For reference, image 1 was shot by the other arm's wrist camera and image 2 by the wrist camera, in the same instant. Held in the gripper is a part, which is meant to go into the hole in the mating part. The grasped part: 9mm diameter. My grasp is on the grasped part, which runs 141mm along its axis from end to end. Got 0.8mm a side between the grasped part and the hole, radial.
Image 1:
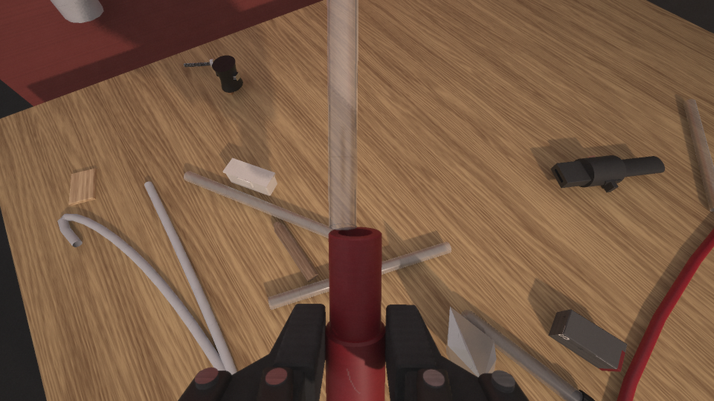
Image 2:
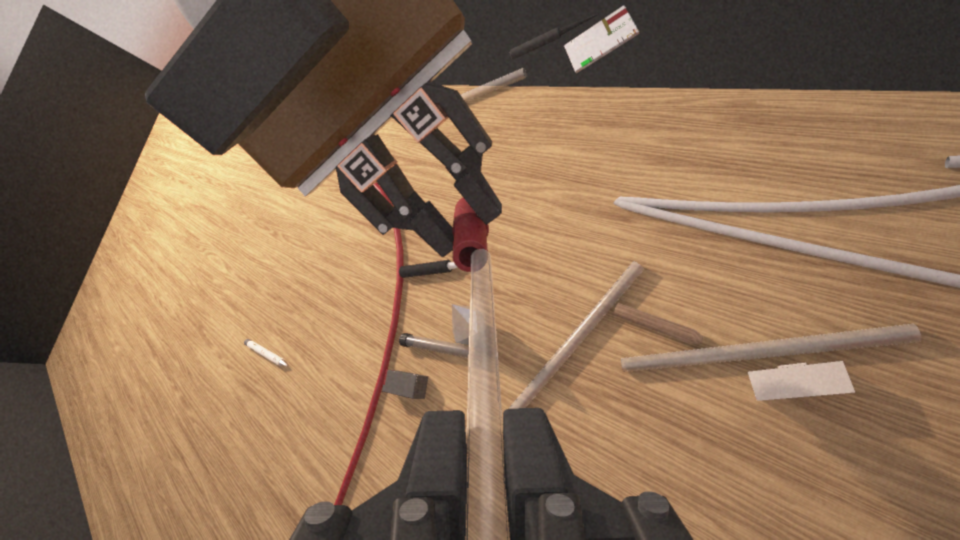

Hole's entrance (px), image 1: (355, 232)
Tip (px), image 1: (342, 226)
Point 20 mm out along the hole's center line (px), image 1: (355, 167)
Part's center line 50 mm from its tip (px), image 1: (342, 61)
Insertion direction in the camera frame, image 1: [0.00, 0.99, 0.13]
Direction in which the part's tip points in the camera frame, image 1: [-0.01, 0.99, 0.13]
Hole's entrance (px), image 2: (470, 256)
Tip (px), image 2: (481, 257)
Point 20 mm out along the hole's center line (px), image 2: (469, 278)
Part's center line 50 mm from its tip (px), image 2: (482, 322)
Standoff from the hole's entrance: 1 mm
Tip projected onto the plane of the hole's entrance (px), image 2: (481, 256)
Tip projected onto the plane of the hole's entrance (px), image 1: (342, 229)
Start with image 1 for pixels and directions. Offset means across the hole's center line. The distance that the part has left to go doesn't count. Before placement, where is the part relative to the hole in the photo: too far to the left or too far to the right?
It's too far to the left.
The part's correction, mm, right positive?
4 mm
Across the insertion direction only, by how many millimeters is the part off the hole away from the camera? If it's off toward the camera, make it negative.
+3 mm
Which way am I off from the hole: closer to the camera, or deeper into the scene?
Deeper into the scene.
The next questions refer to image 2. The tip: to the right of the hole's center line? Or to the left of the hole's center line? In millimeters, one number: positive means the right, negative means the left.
5
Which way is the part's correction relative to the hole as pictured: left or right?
Left
